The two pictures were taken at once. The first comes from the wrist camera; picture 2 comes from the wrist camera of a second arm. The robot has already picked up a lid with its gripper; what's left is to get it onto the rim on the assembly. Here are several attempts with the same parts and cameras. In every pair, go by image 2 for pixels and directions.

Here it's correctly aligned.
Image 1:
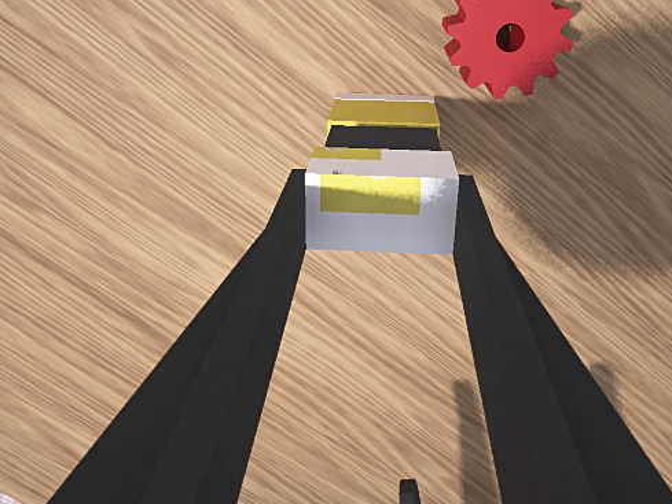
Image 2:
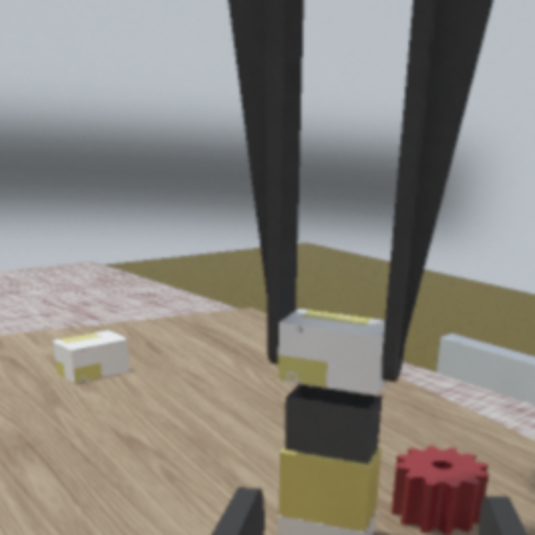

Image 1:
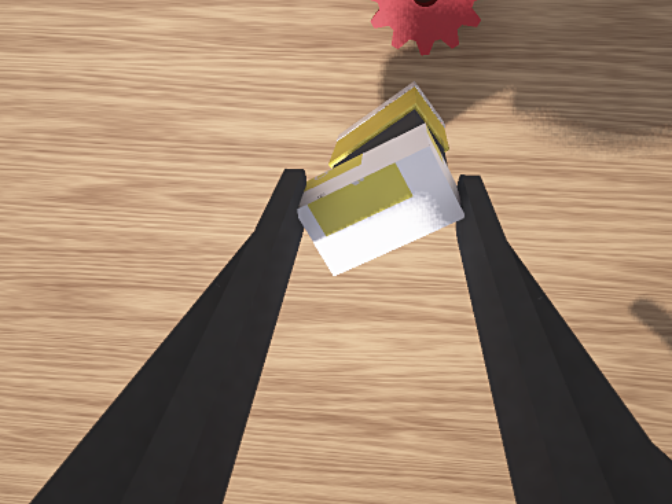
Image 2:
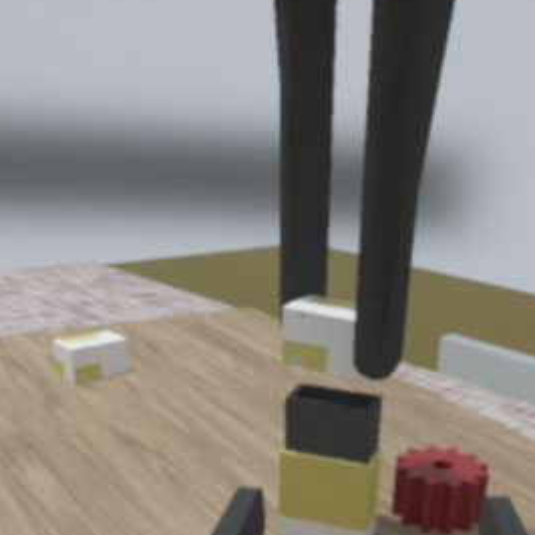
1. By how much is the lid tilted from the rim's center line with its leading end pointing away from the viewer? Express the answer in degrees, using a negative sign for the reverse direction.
1.2

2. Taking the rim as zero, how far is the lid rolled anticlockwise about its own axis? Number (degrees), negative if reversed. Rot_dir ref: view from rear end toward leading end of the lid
-8.9

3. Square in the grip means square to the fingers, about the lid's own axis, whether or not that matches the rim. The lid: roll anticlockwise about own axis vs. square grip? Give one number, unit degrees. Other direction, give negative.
29.1

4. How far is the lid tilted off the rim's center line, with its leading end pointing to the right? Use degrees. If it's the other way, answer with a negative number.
0.1

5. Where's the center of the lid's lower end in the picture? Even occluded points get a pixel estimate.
(339, 365)

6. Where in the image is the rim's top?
(334, 396)

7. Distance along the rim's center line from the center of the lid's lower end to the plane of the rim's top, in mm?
10.8 mm

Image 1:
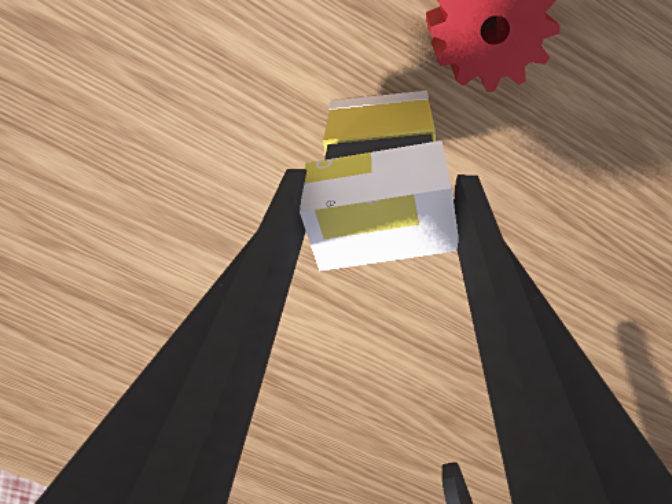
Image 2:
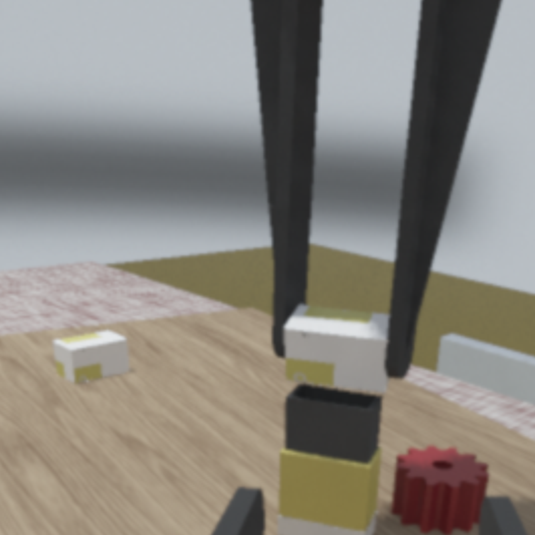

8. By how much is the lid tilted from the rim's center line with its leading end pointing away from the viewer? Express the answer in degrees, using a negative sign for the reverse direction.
10.0

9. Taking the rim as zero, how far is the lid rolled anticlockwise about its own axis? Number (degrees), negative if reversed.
4.1

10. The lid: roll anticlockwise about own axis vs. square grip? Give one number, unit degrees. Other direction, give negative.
11.6

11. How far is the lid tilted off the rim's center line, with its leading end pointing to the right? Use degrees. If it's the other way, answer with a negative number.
2.0

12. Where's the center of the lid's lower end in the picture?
(341, 373)

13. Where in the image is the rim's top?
(334, 396)

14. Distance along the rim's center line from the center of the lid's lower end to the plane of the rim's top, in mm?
6.3 mm

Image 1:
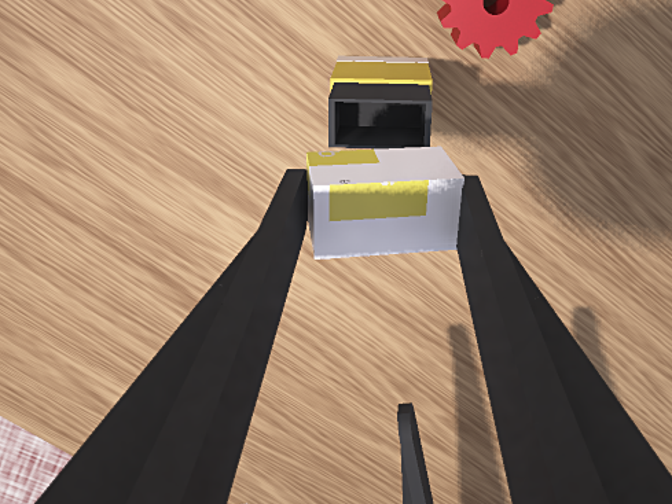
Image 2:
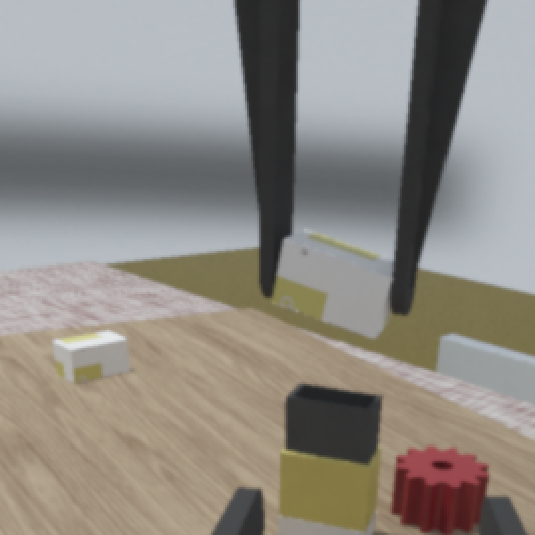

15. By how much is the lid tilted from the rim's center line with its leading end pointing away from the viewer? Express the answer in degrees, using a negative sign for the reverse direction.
5.5

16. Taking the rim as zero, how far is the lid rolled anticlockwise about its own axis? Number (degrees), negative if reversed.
-0.4

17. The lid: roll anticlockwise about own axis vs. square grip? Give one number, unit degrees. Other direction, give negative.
-0.2

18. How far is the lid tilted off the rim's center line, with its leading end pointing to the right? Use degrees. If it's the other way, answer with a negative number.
-10.7

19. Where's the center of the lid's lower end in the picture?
(331, 312)

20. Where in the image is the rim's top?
(334, 396)

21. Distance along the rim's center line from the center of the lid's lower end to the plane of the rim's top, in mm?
31.7 mm

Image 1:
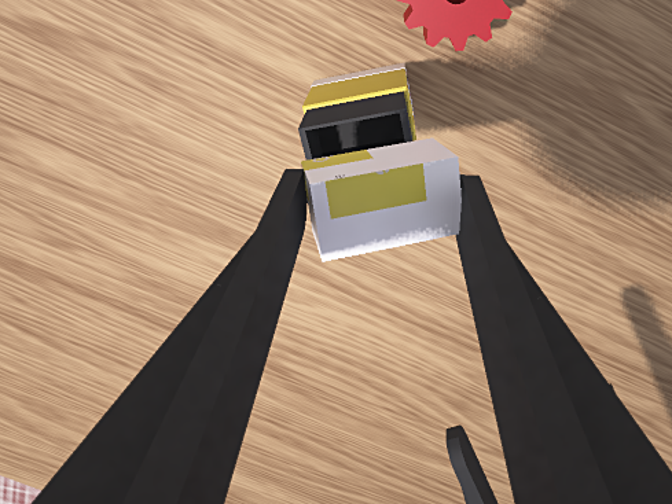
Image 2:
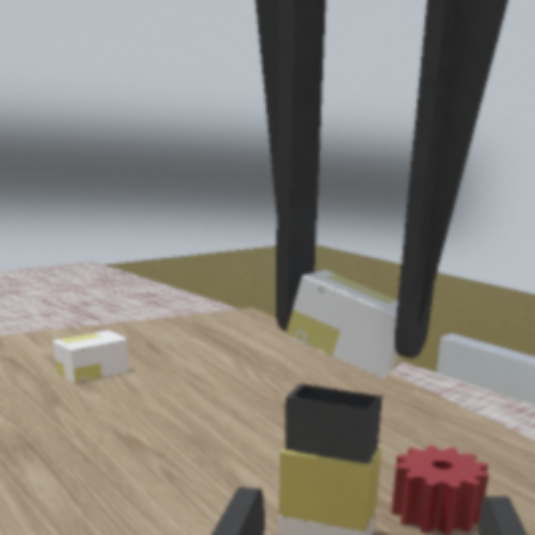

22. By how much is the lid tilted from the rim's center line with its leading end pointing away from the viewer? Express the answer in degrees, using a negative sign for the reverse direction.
1.5

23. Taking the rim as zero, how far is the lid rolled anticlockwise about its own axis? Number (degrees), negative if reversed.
-4.8

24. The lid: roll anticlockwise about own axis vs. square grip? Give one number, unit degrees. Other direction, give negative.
8.8

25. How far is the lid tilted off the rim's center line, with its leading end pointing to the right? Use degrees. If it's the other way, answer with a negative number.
-14.4

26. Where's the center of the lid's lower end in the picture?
(343, 350)

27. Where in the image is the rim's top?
(334, 396)

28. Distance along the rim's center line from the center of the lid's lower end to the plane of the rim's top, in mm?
19.1 mm
